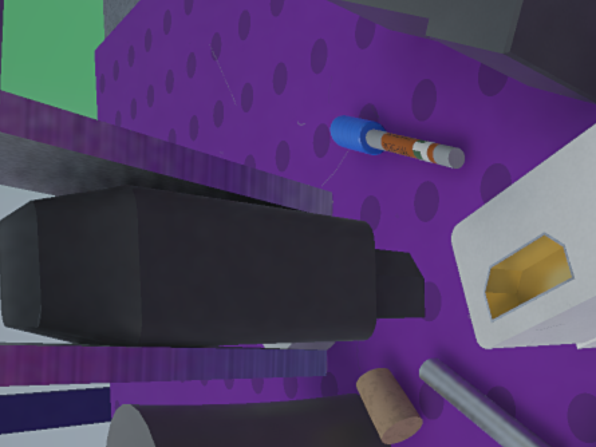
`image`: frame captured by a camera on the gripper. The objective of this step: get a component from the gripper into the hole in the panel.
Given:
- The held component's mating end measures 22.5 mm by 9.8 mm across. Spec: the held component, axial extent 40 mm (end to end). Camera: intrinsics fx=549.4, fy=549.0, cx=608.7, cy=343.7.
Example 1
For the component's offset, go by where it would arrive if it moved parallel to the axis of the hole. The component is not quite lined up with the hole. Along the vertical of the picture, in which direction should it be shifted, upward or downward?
Upward
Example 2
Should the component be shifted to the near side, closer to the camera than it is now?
Yes
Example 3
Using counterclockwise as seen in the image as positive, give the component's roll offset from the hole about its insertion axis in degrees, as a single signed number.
-20
